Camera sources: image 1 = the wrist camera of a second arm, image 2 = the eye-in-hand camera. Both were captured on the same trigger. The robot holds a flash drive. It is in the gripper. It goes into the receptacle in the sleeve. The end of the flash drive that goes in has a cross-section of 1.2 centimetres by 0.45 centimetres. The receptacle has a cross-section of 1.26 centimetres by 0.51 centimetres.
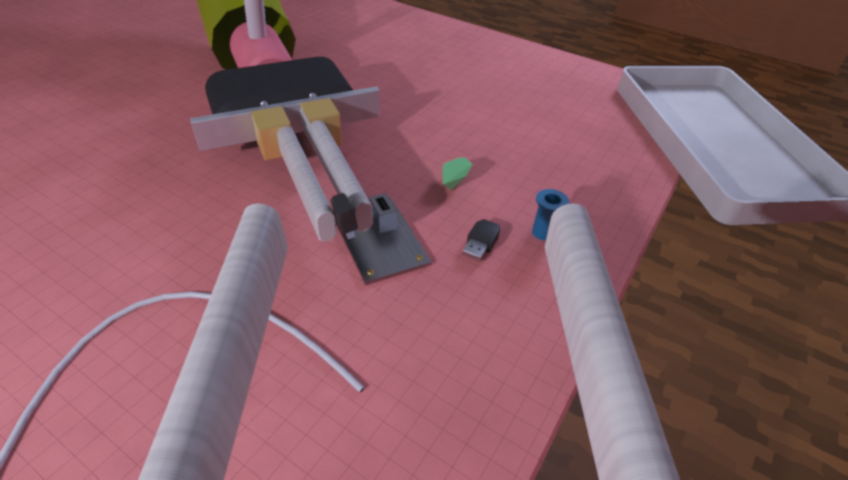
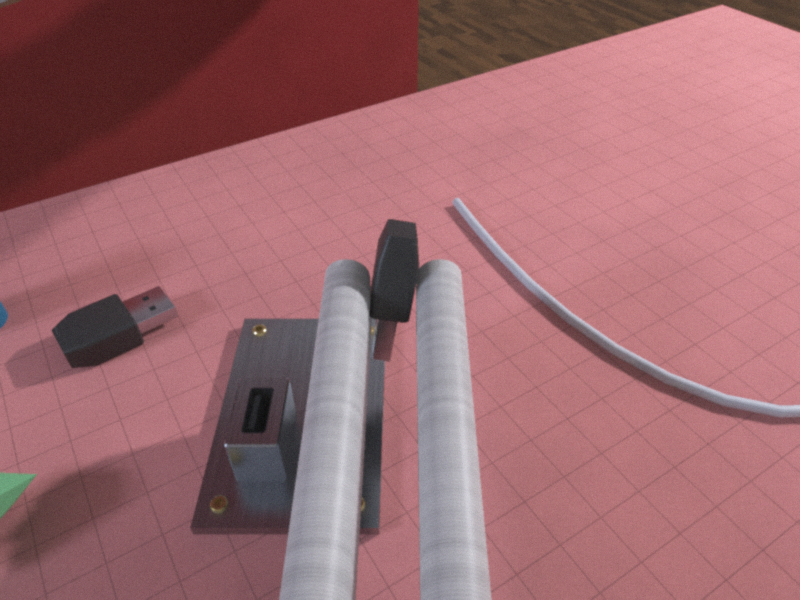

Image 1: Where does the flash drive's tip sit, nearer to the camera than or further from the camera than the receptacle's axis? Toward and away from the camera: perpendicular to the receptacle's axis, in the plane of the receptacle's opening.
Nearer
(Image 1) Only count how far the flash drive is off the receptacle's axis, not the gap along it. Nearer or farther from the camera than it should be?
nearer
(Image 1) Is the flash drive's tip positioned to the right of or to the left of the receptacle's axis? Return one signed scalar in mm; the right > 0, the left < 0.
-21.6
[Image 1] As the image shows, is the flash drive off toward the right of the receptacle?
No
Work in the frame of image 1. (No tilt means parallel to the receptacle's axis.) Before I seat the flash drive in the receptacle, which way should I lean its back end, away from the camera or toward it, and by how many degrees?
Away from the camera, by 20 degrees.
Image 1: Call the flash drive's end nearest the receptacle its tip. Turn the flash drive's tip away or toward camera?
toward
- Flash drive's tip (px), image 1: (348, 229)
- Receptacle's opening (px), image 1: (382, 203)
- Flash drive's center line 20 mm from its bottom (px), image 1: (344, 213)
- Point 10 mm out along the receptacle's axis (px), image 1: (382, 191)
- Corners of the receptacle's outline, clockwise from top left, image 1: (375, 198), (382, 196), (390, 208), (382, 210)
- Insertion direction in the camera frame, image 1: [-0.05, 0.72, 0.69]
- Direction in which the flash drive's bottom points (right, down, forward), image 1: [-0.03, 0.43, 0.90]
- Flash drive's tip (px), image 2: (381, 349)
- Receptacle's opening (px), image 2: (257, 409)
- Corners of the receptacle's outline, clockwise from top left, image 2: (251, 388), (273, 388), (264, 432), (241, 432)
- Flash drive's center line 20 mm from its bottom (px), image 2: (393, 276)
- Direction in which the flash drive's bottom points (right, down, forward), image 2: [-0.17, 0.89, 0.42]
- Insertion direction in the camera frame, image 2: [0.00, 0.72, 0.69]
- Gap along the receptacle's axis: 2.3 mm
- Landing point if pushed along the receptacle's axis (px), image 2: (381, 355)
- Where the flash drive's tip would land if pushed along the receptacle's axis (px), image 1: (348, 232)
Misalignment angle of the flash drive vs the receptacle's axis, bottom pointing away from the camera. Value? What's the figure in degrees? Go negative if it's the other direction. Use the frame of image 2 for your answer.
-16
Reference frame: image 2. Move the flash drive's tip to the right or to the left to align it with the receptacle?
Left
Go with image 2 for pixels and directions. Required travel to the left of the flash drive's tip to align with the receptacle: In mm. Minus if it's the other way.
31.3
